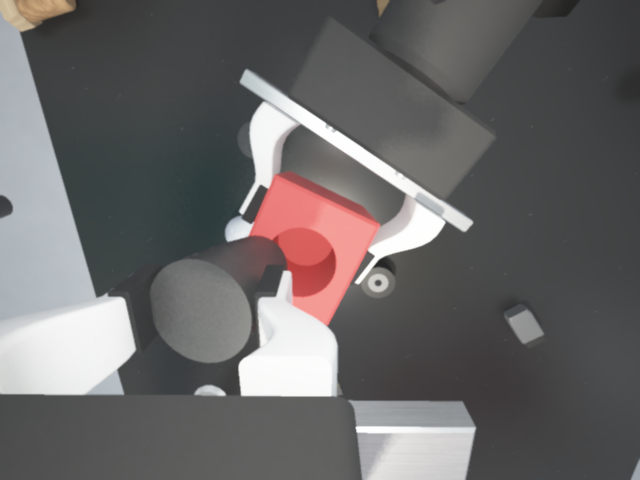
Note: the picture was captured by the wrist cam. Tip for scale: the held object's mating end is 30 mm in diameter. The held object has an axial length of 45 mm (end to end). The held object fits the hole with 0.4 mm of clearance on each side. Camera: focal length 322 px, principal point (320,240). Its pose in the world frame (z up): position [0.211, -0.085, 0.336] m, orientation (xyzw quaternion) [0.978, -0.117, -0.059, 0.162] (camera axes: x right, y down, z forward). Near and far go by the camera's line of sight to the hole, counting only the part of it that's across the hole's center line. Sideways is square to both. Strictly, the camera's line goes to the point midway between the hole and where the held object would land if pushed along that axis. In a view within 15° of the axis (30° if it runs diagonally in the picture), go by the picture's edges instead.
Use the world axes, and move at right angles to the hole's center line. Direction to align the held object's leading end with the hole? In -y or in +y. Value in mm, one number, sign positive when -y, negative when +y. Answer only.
4.3
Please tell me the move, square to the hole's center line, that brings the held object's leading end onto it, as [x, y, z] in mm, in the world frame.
[16.6, -4.3, -1.1]
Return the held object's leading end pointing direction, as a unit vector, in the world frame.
[0.09, -0.12, -0.99]
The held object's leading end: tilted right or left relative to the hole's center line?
Right
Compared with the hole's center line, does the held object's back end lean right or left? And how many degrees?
Left, 10°
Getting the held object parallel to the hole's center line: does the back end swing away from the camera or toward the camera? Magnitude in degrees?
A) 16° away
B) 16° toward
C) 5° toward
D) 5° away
C
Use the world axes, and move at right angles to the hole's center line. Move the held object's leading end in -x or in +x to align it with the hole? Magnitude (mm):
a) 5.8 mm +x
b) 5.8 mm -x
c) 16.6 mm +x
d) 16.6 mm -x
c
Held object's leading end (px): (258,264)
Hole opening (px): (300,263)
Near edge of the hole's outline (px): (315,230)
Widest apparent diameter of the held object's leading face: 61 px
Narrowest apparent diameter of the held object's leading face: 54 px
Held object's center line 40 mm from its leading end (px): (207,306)
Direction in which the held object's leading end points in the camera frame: [0.20, -0.23, 0.95]
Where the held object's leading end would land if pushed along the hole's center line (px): (259,263)
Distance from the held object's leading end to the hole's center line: 17.2 mm
